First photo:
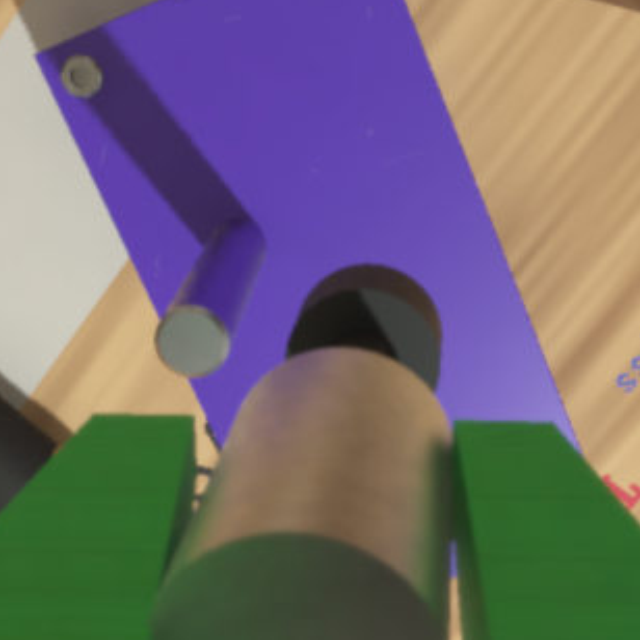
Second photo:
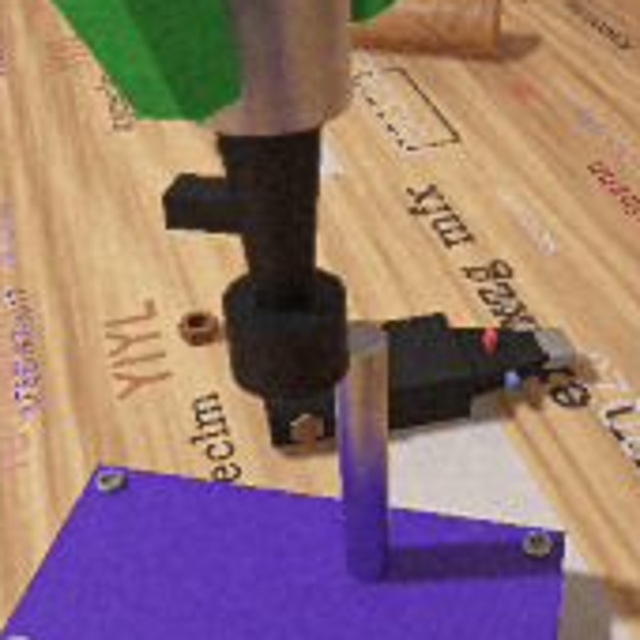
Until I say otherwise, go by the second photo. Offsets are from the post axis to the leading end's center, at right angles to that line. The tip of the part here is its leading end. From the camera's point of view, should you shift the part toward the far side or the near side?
The far side
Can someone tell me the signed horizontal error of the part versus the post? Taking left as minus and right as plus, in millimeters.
-10.2 mm
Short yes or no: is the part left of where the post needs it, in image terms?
Yes
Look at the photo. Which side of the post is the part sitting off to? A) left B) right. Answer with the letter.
A
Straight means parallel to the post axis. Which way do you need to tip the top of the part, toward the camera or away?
toward
